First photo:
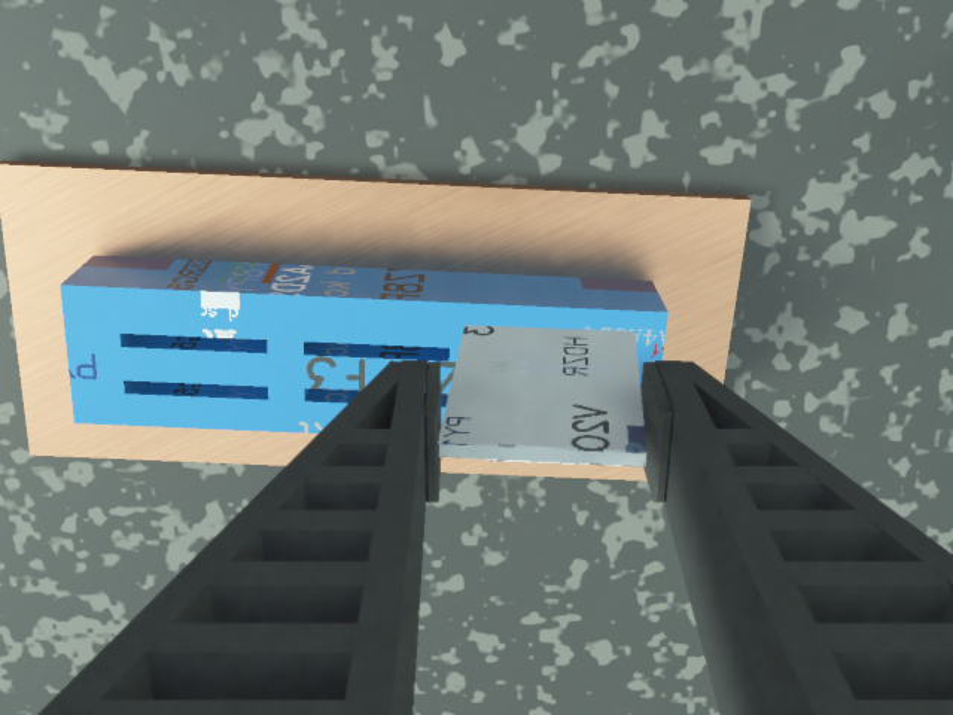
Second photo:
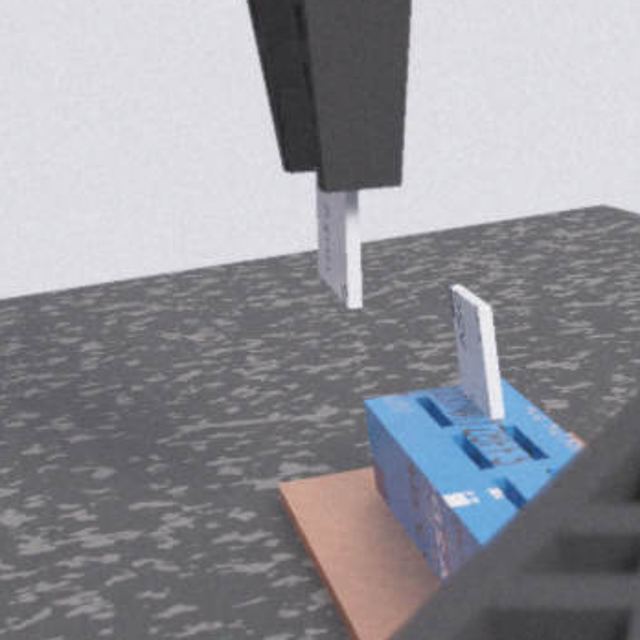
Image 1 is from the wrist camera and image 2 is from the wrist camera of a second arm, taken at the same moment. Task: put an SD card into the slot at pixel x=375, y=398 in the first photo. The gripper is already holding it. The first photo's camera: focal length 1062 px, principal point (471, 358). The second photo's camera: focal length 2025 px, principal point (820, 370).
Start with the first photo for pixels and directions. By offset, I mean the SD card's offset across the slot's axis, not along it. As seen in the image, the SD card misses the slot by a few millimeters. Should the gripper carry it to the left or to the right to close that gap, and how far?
To the left, 26.5 mm
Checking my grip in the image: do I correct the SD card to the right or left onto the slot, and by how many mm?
Left, 26.5 mm
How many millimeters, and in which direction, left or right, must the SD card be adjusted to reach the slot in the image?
26.5 mm, left
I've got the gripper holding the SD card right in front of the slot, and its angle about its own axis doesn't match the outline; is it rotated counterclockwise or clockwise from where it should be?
It's rotated 2.8° counterclockwise from where it should be.
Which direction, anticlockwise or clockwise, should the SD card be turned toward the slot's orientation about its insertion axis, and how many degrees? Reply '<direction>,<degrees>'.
clockwise,2.8
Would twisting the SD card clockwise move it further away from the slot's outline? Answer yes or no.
No
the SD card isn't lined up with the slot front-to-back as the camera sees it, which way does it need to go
back, away from the camera
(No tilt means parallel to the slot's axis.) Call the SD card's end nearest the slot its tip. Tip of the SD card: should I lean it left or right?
Left.
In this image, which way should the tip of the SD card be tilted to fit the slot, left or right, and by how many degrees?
Left, 5.4 degrees
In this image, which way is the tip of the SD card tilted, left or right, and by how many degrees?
Right, 5.4 degrees
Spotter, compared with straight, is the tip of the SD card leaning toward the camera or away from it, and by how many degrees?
Toward the camera, 5.1°
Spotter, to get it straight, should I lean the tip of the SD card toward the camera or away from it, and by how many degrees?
Away from the camera, 5.1°
